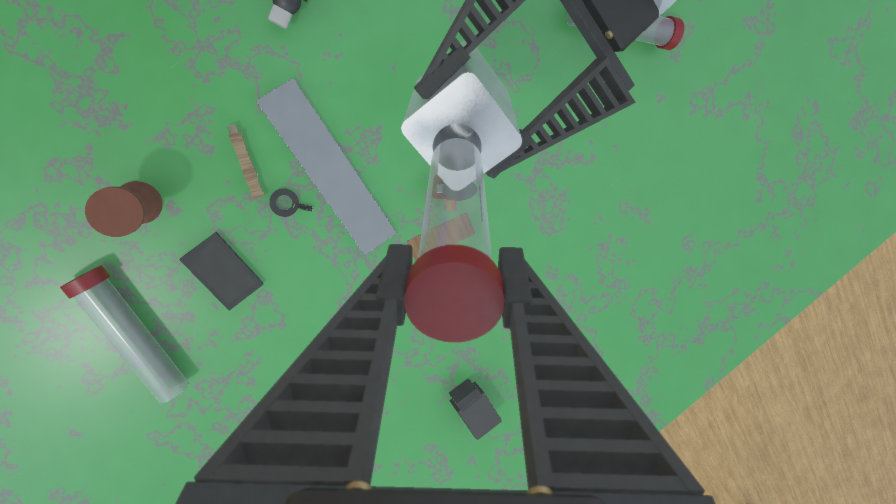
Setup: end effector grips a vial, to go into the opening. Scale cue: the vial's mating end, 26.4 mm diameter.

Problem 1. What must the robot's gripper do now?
It's lined up and straight, so push it straight in.
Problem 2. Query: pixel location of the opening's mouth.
[457, 147]
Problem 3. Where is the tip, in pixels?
[456, 162]
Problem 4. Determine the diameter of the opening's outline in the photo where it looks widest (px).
49 px
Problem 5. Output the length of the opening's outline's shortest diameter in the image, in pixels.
47 px
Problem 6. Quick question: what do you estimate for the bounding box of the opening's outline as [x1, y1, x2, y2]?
[432, 123, 481, 170]
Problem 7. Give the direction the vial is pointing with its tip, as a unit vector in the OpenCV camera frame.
[0.01, -0.52, 0.85]
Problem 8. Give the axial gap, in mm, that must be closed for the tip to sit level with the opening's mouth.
21.8 mm
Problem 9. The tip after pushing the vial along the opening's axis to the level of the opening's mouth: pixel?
[457, 147]
